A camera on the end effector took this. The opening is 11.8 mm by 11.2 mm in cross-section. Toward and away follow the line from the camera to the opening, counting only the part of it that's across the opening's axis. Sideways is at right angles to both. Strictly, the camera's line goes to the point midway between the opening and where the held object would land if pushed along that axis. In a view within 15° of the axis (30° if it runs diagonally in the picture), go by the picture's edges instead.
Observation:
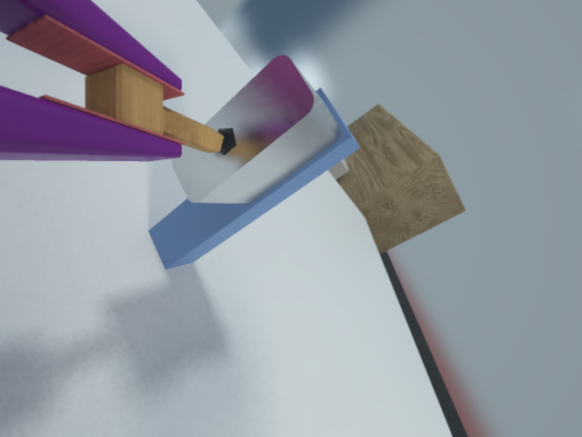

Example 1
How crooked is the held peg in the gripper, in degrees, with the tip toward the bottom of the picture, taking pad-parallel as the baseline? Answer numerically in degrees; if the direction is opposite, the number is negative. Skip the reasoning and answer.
0

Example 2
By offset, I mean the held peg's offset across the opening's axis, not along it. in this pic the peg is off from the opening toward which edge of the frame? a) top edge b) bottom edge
b

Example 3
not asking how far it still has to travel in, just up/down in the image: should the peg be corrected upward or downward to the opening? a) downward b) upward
b

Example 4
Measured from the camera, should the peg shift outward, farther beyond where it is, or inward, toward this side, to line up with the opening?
Inward

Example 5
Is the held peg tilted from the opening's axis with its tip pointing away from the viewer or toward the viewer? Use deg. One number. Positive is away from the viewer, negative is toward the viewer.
-1

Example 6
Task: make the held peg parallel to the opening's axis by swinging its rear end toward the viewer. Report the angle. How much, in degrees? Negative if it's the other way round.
1

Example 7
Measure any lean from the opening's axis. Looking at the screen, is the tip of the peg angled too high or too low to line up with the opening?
Too low

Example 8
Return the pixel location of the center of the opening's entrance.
(224, 140)

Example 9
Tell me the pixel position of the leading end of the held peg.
(213, 142)

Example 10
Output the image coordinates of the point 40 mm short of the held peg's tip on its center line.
(114, 102)

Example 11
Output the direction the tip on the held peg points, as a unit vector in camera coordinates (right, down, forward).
[0.40, 0.00, 0.92]

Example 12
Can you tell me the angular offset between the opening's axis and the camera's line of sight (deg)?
40 degrees

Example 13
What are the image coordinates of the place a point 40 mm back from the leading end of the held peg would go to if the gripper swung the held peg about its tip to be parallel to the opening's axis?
(115, 107)
